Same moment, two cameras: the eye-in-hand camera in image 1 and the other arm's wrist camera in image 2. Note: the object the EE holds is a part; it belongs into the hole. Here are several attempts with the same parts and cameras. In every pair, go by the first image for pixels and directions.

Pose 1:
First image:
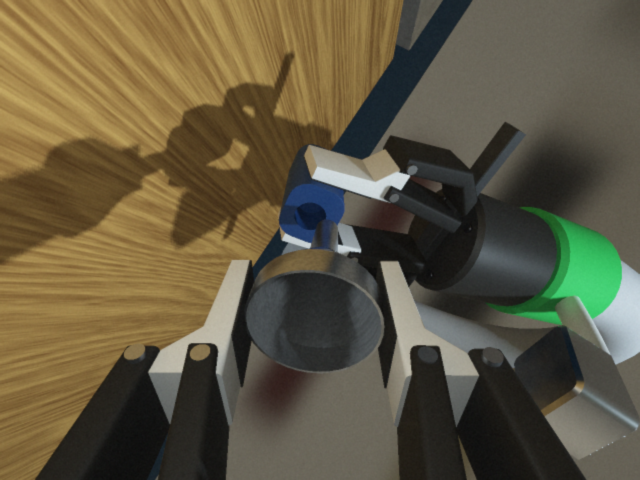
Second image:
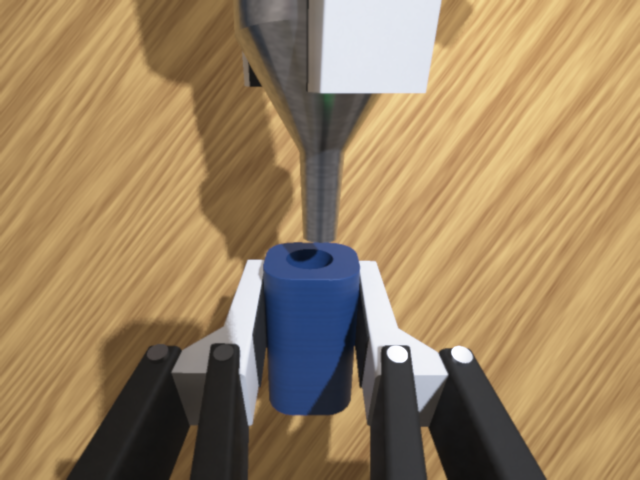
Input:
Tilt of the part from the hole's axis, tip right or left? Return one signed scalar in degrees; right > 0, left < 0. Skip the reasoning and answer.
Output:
+4

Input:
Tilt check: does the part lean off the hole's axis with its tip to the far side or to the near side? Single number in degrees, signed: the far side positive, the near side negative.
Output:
+2

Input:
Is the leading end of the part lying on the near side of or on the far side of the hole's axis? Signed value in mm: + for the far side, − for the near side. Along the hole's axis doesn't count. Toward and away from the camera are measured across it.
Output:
0

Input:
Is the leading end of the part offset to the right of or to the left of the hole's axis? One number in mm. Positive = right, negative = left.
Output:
+8

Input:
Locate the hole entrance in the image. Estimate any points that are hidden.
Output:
(310, 216)

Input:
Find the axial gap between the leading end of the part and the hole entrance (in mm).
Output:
10 mm

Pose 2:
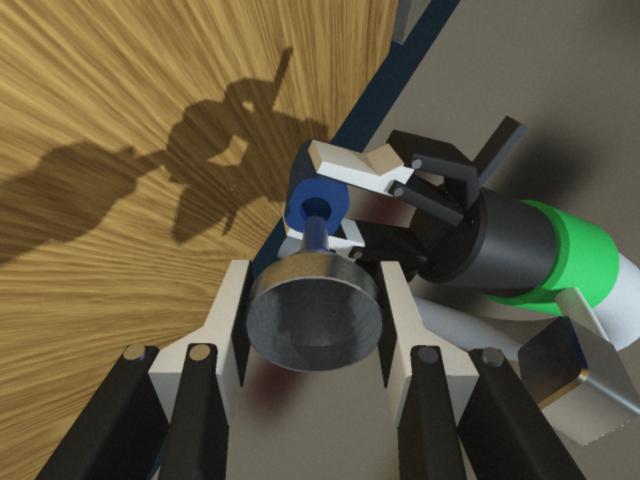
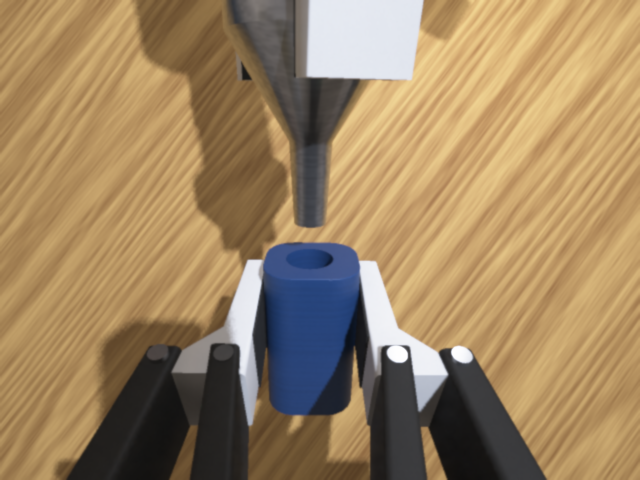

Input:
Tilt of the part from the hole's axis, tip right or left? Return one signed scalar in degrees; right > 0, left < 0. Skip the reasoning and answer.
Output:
0

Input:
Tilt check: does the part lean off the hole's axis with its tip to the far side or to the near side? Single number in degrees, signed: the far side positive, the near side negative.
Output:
0

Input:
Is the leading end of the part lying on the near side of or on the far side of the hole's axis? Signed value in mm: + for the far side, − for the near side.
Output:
0

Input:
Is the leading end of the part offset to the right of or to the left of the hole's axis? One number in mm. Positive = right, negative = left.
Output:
0

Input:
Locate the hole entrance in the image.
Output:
(315, 211)

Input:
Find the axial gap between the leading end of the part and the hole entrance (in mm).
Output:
12 mm

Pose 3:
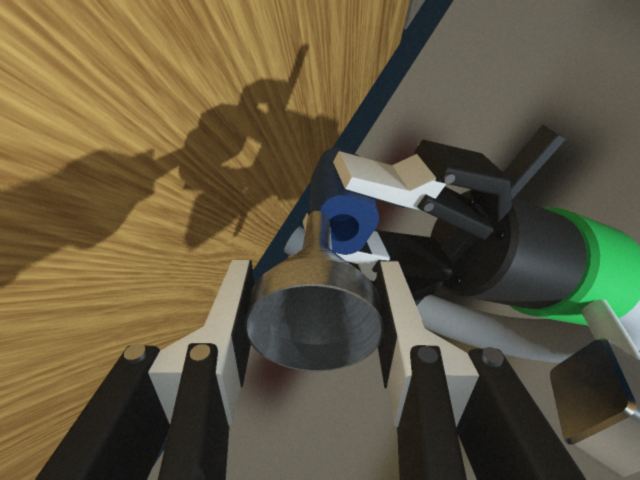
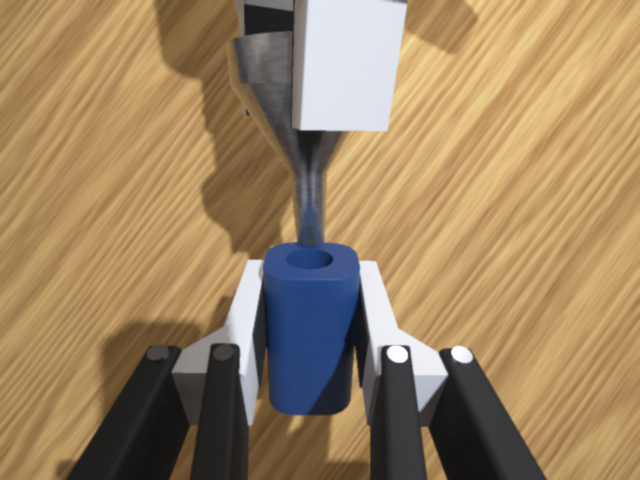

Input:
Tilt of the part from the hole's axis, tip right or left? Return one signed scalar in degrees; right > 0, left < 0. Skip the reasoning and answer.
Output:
+2

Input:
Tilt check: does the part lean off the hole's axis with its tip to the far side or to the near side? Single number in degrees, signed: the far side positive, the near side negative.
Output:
-2

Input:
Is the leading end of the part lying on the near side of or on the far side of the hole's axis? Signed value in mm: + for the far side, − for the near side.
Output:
-6

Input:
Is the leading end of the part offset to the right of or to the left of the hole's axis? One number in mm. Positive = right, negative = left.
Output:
-10

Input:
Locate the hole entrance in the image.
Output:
(342, 228)

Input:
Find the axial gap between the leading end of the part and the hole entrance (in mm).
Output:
1 mm
